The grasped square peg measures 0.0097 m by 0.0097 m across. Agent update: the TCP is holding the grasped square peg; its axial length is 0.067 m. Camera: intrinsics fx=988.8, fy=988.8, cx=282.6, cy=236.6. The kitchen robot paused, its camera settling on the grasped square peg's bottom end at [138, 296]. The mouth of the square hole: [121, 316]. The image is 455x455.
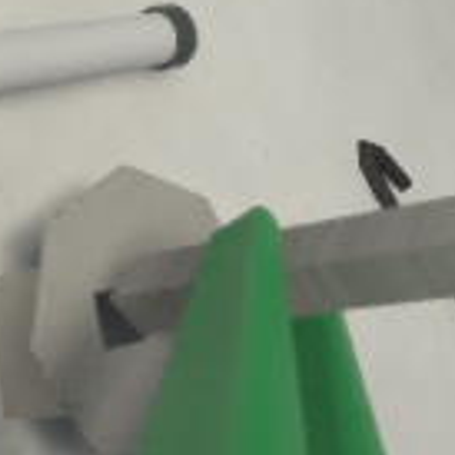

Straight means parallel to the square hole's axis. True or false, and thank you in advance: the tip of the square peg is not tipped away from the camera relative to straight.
True
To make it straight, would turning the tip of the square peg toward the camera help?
No
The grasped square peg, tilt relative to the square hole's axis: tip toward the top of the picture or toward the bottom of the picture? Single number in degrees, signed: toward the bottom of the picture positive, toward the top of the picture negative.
0
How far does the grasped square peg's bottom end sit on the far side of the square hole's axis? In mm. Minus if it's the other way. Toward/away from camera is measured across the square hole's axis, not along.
-1
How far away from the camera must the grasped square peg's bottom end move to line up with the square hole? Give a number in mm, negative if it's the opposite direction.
1
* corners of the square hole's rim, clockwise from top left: [93, 293], [136, 283], [147, 339], [105, 351]
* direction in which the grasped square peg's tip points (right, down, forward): [-0.79, 0.15, 0.59]
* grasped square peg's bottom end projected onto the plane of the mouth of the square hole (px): [113, 300]
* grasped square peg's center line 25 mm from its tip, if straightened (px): [246, 278]
